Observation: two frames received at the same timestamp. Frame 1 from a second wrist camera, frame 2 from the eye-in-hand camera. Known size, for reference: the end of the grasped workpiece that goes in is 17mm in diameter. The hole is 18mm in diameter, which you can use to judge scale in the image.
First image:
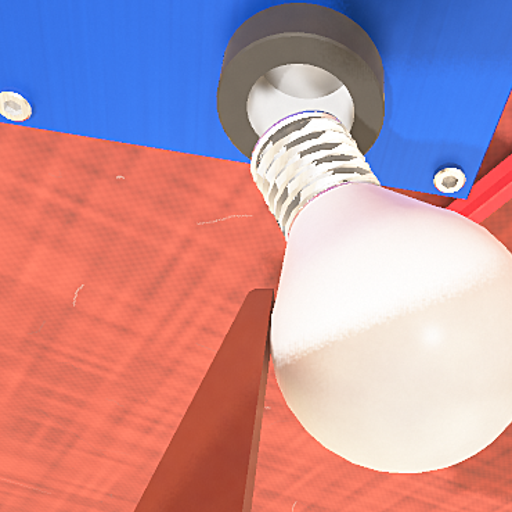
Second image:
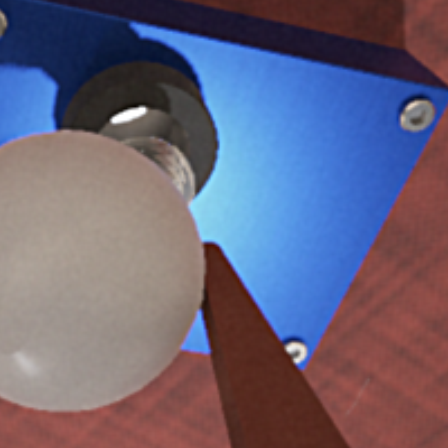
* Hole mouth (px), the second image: (140, 156)
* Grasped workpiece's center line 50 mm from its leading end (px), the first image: (443, 407)
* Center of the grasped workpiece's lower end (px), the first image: (298, 150)
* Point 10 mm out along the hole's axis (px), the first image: (297, 149)
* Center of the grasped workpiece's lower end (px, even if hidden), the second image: (147, 182)
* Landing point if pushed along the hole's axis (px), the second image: (140, 156)
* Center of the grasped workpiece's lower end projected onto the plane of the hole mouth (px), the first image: (301, 111)
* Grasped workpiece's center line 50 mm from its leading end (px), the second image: (26, 309)
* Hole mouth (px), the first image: (300, 112)
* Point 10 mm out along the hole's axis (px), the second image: (148, 181)

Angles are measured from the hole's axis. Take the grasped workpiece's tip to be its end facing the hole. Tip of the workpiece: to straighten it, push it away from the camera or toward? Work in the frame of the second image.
Toward

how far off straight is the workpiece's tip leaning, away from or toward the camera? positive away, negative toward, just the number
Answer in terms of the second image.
+16°

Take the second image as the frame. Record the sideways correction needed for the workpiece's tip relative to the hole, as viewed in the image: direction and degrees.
Left, 21°

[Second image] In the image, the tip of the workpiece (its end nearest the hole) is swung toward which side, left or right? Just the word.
right
